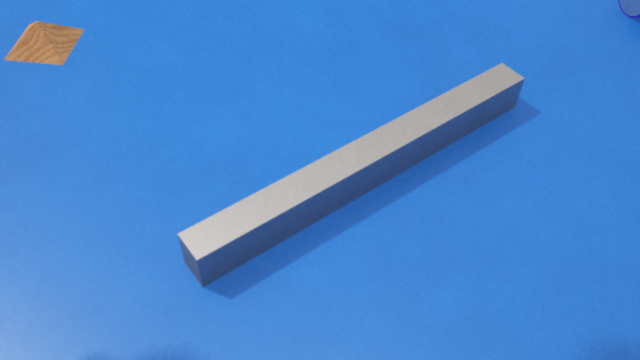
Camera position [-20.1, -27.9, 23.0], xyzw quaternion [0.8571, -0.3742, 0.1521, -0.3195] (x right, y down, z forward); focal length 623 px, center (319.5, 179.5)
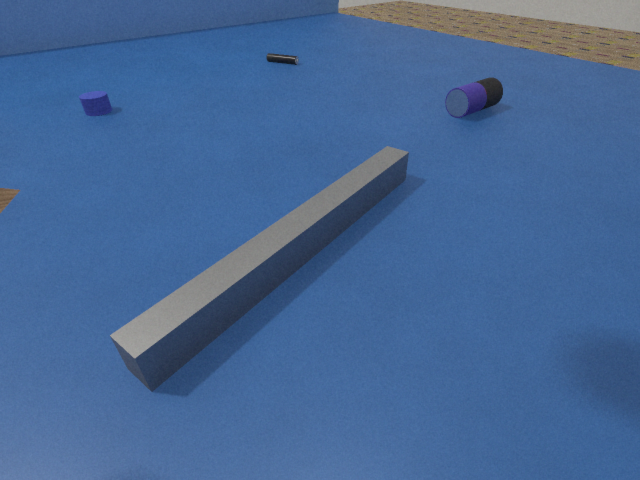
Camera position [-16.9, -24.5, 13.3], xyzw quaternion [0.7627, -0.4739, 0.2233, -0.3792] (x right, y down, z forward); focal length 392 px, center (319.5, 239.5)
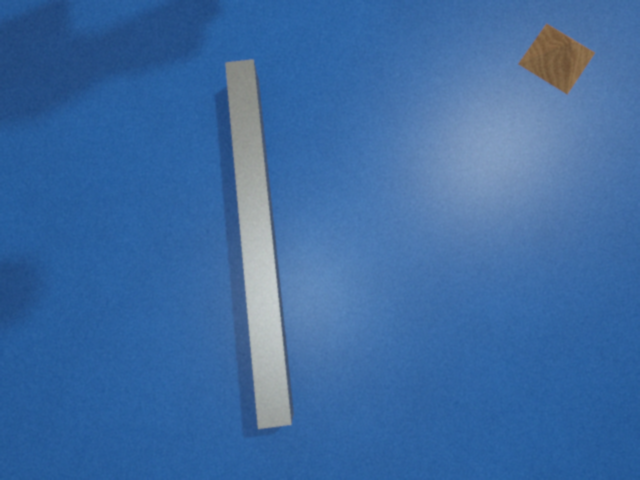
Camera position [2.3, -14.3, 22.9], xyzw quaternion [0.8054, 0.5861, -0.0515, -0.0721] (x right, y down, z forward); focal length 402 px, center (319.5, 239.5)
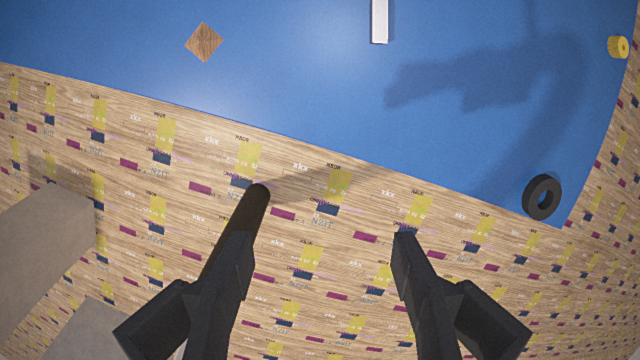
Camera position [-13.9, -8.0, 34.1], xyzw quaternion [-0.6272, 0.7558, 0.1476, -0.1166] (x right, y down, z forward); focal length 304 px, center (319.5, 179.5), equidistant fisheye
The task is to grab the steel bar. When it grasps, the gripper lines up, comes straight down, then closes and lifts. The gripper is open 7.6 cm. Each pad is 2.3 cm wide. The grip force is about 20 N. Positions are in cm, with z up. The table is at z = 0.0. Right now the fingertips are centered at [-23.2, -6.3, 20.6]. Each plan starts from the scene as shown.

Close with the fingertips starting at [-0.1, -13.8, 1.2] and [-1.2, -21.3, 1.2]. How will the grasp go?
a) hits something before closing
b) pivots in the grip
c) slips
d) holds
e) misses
d

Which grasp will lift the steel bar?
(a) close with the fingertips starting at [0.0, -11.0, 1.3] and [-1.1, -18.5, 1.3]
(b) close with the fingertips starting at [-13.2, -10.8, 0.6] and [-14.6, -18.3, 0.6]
(a)

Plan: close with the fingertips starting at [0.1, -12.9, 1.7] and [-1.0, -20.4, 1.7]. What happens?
It's held firmly, and lifts cleanly.

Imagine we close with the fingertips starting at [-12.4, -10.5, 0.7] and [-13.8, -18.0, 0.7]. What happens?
It swings in the fingers, since they grip too far from its center of mass.

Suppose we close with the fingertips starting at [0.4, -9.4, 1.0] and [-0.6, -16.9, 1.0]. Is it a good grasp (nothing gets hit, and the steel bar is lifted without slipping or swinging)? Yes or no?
No

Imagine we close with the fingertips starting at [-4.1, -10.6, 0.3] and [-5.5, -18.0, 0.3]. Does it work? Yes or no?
Yes
